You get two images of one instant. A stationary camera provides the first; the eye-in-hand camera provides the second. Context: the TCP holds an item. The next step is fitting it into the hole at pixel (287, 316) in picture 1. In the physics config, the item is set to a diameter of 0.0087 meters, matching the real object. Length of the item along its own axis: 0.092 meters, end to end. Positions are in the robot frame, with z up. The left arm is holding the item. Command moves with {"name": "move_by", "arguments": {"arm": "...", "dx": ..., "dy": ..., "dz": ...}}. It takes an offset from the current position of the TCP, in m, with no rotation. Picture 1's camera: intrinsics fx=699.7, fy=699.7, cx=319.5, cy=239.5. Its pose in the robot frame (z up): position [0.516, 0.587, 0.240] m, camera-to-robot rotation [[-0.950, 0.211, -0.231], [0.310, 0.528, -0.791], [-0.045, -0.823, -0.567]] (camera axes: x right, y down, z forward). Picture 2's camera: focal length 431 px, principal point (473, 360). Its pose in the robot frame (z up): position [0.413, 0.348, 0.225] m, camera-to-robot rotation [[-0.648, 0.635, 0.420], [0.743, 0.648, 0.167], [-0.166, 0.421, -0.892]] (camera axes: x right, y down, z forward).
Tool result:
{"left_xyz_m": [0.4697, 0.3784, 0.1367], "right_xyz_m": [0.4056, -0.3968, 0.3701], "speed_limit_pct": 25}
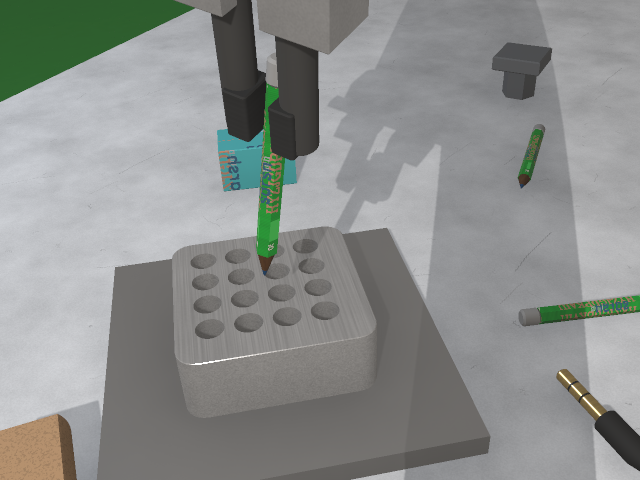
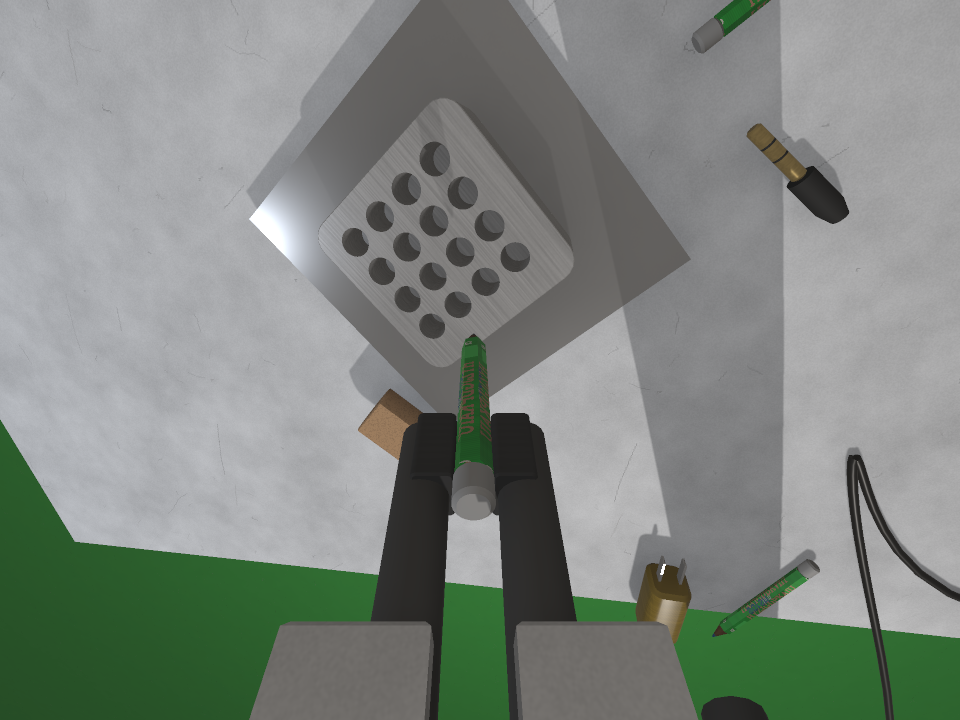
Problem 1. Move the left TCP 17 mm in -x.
{"name": "move_by", "arguments": {"arm": "left", "dx": -0.0170, "dy": 0.0000, "dz": 0.0000}}
